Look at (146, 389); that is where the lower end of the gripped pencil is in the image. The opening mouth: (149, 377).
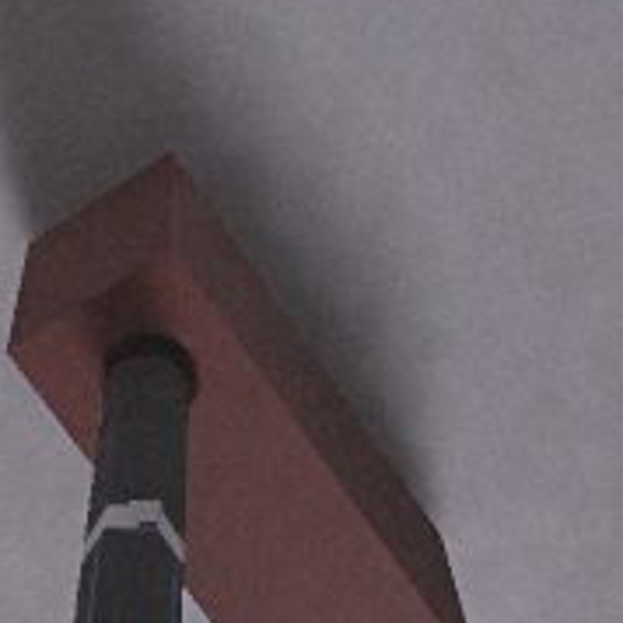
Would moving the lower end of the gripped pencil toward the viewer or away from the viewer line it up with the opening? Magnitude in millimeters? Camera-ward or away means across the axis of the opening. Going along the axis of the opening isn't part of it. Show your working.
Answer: Leading end at (146, 389), opening at (149, 377)
Gap along the axis ≈ 2.0 mm
Pushed straight in, it lands at (146, 383)
Its miss has a component of 5.3 px away from the viewer
Scale that way ≈ 7.39 px/mm
Offset = 5.3 / 7.39 = 0.7 mm
Answer: 0.7 mm toward
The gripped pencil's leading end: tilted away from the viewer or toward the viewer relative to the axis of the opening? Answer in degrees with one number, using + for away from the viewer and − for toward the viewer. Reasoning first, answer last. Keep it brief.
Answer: If it were straight, the gripped pencil would be seen about 24° from end-on
It's seen about 25° from end-on
Its tail end leans 25 - 24 = 1° away from the viewer, so its leading end points toward the viewer
Answer: -1
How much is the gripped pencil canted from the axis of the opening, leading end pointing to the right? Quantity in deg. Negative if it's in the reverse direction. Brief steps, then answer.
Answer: Leading end at (146, 389)
50 mm back along its center line: (129, 600)
If it were straight, that would be at (141, 596)
The difference has a component of 12.0 px to the left
At about 10.31 px/mm, that's 12.0 / 10.31 = 1.2 mm
Its tail end leans asin(1.2 / 50) = 1° that way, so its leading end points to the right
Answer: 1
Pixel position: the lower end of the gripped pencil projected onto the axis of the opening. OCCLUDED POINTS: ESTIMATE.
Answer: (149, 384)
